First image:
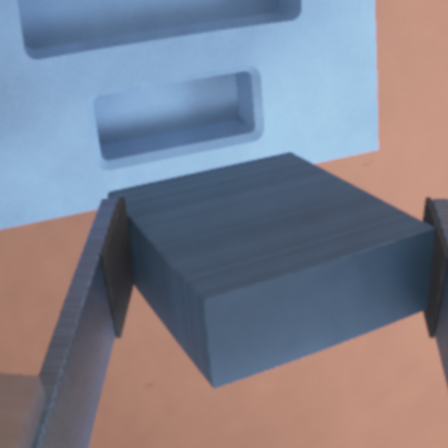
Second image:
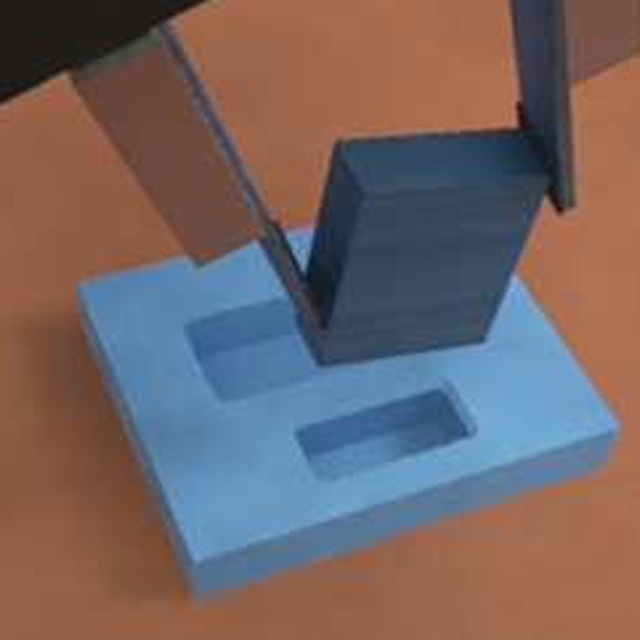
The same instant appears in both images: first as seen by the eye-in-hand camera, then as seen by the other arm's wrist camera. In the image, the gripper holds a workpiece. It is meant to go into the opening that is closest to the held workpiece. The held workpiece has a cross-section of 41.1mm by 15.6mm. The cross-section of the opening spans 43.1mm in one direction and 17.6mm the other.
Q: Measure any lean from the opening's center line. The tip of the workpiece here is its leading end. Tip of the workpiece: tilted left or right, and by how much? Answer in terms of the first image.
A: Left by 7.4°

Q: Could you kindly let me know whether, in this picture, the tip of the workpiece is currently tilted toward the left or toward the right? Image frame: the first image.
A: The tip is tilted toward the left.

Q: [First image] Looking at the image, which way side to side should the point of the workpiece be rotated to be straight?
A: Right

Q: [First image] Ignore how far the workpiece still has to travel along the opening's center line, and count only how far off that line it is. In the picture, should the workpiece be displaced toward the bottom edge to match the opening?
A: No

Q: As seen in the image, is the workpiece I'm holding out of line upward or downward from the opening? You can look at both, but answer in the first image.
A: downward

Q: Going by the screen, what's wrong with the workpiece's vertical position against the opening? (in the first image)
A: It's low

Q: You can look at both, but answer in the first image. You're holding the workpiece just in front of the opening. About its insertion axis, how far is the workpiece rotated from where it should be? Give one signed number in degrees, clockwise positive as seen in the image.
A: +2.1°

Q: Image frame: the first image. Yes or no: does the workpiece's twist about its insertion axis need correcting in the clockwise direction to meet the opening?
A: No

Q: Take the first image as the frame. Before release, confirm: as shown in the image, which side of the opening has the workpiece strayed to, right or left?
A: Left

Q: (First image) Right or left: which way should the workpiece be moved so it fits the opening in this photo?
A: right
